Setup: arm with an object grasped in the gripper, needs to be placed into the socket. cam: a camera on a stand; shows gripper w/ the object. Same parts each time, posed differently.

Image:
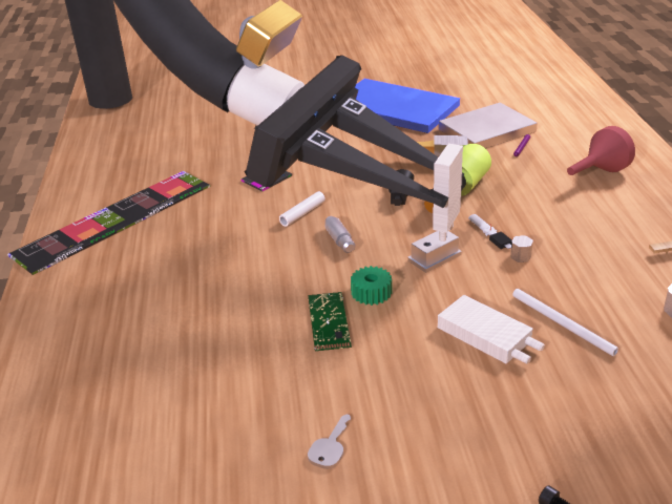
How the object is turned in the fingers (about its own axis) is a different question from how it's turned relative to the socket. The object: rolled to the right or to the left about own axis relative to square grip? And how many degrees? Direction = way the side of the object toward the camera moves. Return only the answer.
0°
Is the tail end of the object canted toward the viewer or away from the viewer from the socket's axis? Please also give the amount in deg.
Toward, 2°
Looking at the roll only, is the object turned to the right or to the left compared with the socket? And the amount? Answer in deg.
Right, 28°
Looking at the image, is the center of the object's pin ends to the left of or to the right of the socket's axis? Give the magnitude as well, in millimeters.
Right, 9 mm
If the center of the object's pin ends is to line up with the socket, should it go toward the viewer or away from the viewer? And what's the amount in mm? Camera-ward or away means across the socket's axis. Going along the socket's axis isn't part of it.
Away, 6 mm
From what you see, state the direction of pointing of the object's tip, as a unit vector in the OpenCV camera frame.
[0.05, 0.80, 0.60]

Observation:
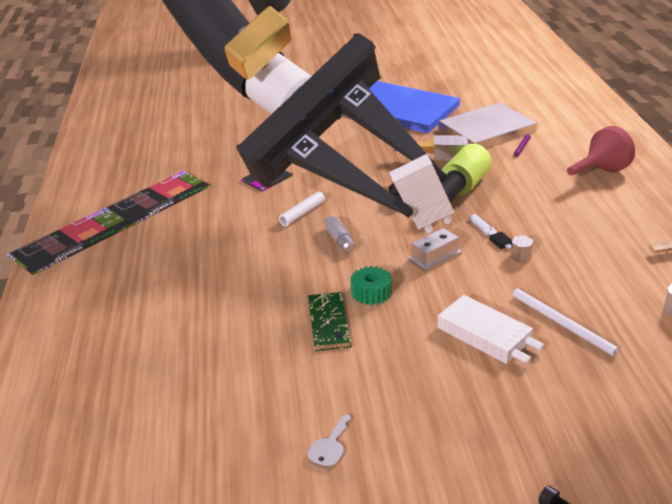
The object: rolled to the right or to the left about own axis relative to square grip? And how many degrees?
Left, 27°
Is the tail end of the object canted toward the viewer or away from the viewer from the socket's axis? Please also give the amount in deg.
Toward, 18°
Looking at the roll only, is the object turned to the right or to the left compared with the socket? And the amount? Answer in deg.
Left, 26°
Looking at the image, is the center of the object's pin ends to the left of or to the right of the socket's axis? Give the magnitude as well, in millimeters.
Right, 3 mm
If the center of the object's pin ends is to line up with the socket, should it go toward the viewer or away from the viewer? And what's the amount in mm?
Toward, 11 mm
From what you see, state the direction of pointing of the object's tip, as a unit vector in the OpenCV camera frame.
[0.39, 0.58, 0.72]

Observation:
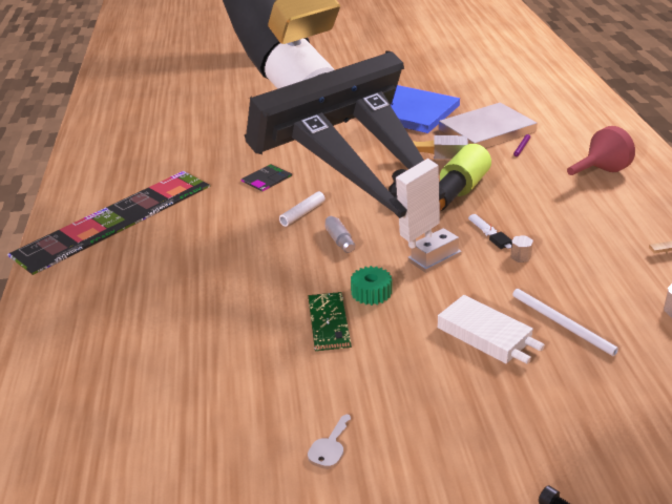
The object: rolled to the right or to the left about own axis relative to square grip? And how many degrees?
0°
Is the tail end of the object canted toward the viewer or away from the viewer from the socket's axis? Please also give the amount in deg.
Toward, 10°
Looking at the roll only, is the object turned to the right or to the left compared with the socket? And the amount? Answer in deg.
0°
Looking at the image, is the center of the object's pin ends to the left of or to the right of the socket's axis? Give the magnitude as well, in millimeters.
Left, 12 mm
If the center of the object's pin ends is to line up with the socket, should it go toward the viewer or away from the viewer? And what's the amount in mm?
Away, 5 mm
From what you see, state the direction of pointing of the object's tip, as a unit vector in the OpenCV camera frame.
[0.11, 0.71, 0.70]

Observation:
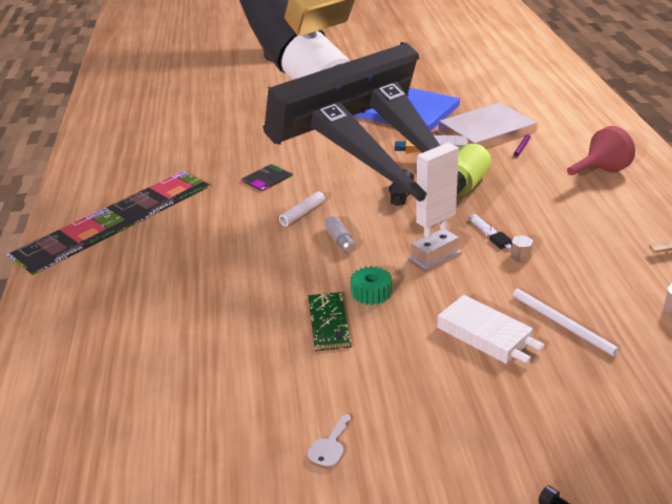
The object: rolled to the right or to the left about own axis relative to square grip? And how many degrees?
0°
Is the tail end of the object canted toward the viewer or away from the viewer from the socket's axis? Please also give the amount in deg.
0°
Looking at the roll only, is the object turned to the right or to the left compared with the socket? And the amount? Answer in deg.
0°
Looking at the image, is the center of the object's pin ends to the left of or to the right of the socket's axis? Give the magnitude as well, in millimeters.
0 mm
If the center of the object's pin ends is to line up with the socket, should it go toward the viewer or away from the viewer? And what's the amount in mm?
0 mm
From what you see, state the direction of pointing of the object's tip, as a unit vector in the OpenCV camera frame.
[0.04, 0.82, 0.57]

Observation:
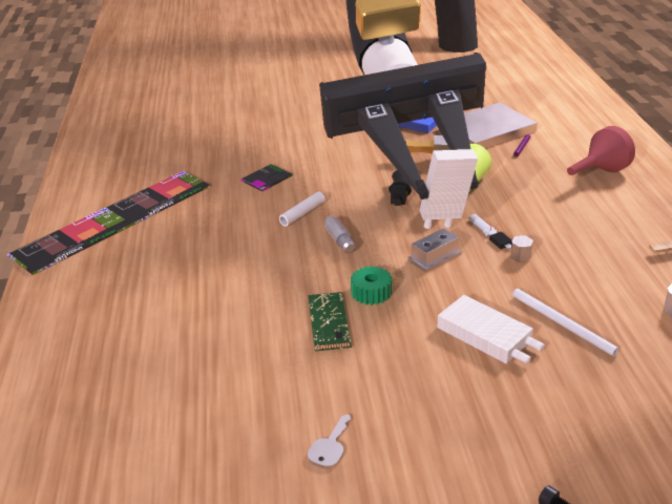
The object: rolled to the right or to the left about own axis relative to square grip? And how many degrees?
Left, 2°
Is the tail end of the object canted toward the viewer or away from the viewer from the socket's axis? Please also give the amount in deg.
Toward, 8°
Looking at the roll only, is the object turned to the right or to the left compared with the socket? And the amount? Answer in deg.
Left, 26°
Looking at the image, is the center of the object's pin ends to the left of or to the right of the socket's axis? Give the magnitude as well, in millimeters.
Right, 1 mm
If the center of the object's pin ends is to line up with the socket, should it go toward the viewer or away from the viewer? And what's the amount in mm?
Toward, 4 mm
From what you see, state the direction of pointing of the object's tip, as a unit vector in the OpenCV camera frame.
[-0.10, 0.71, 0.70]

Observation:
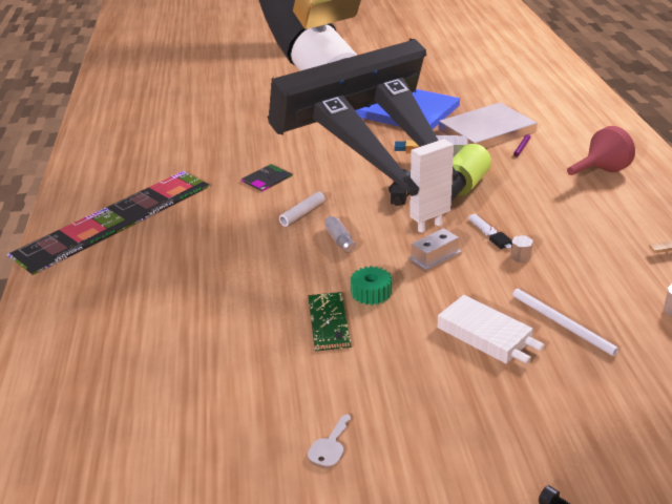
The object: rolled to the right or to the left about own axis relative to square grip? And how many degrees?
0°
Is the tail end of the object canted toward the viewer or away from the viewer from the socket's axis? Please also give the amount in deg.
Away, 1°
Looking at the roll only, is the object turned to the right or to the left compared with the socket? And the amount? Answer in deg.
Left, 5°
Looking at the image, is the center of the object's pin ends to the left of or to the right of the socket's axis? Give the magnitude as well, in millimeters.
Left, 5 mm
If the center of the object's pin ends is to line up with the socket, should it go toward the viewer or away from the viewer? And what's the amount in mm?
Toward, 6 mm
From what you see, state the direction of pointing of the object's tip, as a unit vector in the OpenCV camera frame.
[0.04, 0.83, 0.56]

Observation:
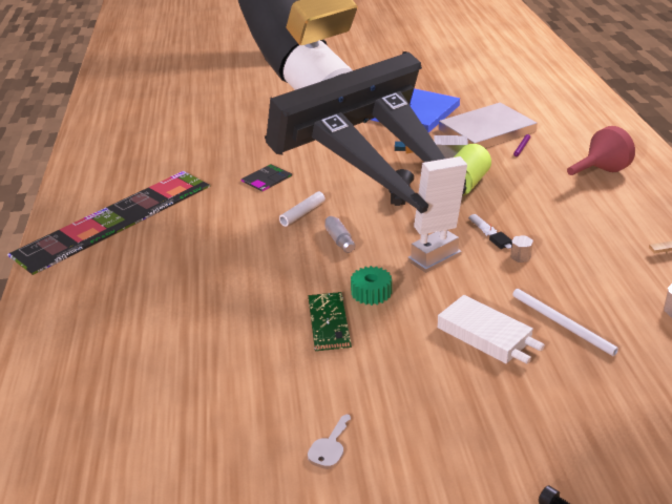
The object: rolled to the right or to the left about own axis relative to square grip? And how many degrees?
Left, 16°
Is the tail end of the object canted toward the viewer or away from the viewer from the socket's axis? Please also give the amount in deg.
Toward, 3°
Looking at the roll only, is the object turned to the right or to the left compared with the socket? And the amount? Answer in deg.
Left, 16°
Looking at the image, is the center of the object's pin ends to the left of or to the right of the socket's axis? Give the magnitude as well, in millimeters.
Left, 2 mm
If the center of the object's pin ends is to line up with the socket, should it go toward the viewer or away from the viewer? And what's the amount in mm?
Away, 5 mm
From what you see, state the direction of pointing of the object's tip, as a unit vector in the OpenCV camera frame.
[-0.05, 0.78, 0.63]

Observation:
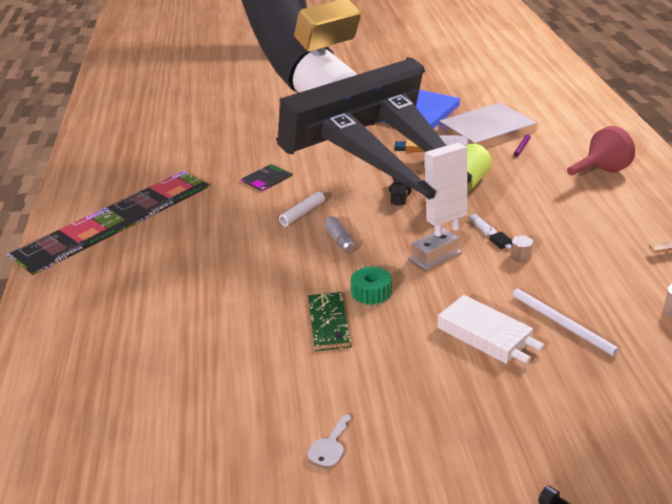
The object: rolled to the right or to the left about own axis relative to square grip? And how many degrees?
Left, 9°
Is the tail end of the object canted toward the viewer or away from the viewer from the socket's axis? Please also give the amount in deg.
Away, 5°
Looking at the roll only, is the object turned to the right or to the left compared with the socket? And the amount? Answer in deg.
Left, 9°
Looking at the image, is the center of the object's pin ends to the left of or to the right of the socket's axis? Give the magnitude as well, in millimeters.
Right, 10 mm
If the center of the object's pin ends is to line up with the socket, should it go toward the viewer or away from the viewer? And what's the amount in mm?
Toward, 12 mm
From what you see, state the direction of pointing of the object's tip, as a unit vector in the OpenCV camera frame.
[0.08, 0.87, 0.49]
